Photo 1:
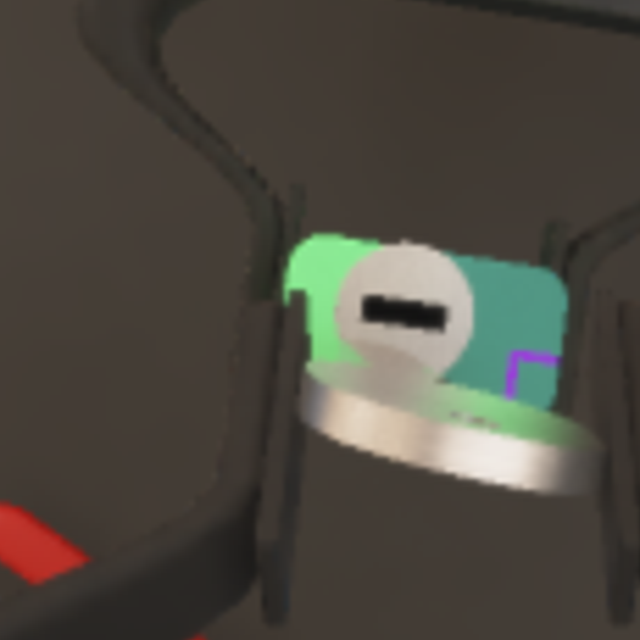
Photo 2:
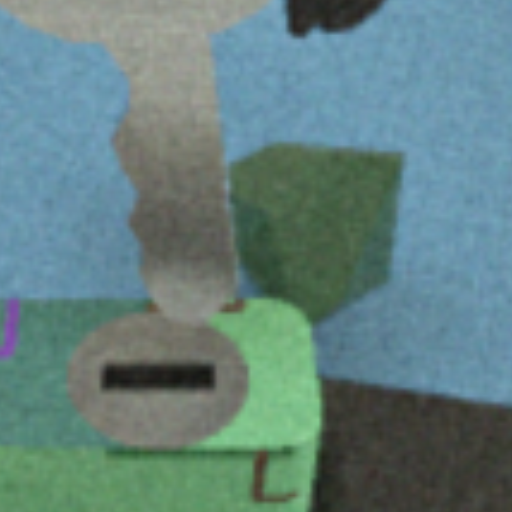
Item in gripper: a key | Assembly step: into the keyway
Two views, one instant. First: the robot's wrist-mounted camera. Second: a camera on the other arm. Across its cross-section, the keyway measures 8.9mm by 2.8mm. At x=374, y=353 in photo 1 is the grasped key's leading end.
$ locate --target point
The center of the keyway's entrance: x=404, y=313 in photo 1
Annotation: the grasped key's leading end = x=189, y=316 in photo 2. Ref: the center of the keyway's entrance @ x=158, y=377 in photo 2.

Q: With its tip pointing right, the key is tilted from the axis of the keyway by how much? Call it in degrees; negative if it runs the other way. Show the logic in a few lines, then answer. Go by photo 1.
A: Tip at x=374, y=353
30 mm back along its center line: x=432, y=407
If it were straight, that would be at x=389, y=356
The difference has a component of 43.5 px right
At about 12.31 px/mm, that's 43.5 / 12.31 = 3.5 mm
Its rear end leans asin(3.5 / 30) = 7° that way, so its tip points left
So: -7
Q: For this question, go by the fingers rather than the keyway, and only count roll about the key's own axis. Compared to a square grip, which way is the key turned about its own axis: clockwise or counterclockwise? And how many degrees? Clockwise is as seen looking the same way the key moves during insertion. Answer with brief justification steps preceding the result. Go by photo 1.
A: Across its tip, its midline runs from x=372, y=364 to x=377, y=342
Square in the fingers, that would run from x=374, y=364 to x=375, y=342
So it's rolled about 14° clockwise
So: clockwise, 14 degrees
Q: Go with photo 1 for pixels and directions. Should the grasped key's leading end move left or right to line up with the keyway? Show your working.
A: Tip at x=374, y=353, keyway at x=404, y=313
Gap along the axis ≈ 2.3 mm
Pushed straight in, it lands at x=374, y=353
Its miss has a component of 30.1 px left
Scale that way ≈ 9.78 px/mm
Offset = 30.1 / 9.78 = 3.1 mm
So: right
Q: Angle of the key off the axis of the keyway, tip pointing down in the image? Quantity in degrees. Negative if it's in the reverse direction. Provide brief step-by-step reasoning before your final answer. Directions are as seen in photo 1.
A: Tip at x=374, y=353
30 mm back along its center line: x=432, y=407
If it were straight, that would be at x=389, y=356
The difference has a component of 50.7 px down in the image
At about 12.61 px/mm, that's 50.7 / 12.61 = 4.0 mm
Its rear end leans asin(4.0 / 30) = 8° that way, so its tip points up in the image
So: -8
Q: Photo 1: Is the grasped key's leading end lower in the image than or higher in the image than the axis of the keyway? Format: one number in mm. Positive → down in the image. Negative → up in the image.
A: +4.1
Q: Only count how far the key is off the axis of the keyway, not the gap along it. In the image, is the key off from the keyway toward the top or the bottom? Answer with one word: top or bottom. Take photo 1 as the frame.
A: bottom
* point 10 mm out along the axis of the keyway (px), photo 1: x=410, y=311
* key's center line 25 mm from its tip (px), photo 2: x=150, y=37
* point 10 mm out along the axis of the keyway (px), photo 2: x=160, y=286
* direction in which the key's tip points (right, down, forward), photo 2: [0.13, 0.81, 0.57]
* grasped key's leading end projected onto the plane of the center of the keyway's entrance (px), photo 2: x=188, y=336
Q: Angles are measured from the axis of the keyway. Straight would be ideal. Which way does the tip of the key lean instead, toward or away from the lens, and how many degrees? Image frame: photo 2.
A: Toward the lens, 6°
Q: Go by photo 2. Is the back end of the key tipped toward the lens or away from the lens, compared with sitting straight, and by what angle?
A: Away from the lens, 6°
